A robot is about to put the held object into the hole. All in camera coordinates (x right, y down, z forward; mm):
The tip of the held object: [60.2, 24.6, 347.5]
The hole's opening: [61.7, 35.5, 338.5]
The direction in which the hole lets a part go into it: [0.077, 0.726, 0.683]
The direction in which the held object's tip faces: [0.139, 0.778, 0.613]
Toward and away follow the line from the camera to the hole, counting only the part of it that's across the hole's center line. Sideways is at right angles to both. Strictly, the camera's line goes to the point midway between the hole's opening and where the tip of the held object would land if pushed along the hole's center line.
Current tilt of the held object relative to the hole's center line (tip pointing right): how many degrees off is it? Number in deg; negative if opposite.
4
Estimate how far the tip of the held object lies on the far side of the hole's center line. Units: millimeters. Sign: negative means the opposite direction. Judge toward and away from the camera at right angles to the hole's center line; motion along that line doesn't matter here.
13.5
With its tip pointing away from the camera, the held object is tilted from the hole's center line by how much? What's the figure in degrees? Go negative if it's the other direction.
-4
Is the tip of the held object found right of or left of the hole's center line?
Left
